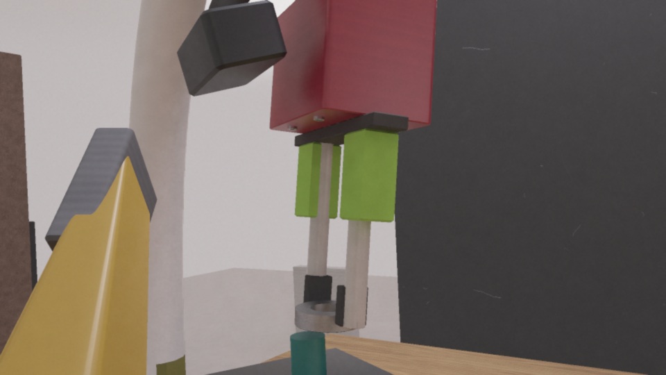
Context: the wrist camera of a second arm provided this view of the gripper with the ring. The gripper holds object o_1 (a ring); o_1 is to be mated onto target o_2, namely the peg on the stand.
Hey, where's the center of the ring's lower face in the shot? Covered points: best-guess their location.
(328, 323)
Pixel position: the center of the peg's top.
(307, 335)
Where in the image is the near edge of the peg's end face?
(307, 340)
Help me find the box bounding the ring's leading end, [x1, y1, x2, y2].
[294, 315, 361, 332]
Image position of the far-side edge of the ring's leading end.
(327, 315)
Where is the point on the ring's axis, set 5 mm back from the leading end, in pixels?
(328, 313)
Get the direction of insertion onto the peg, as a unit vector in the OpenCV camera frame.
[0.05, 1.00, 0.00]
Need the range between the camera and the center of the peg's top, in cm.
27.3 cm
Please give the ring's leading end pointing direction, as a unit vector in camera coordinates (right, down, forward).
[-0.01, 1.00, 0.02]
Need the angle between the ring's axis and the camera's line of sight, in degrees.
76
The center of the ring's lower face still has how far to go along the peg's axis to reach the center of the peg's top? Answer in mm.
5.0 mm
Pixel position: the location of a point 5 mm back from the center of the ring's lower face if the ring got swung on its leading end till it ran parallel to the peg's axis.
(327, 313)
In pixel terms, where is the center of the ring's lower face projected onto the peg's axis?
(307, 325)
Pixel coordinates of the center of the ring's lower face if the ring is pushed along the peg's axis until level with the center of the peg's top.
(328, 334)
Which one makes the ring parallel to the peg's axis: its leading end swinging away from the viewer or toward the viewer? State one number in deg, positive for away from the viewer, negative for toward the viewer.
-1
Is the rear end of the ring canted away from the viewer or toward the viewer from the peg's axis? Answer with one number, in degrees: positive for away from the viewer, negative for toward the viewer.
-1
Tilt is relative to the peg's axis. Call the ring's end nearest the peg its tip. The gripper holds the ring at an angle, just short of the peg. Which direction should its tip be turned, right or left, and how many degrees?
Right, 3 degrees
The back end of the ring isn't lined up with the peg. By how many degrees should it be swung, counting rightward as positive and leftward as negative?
-3°
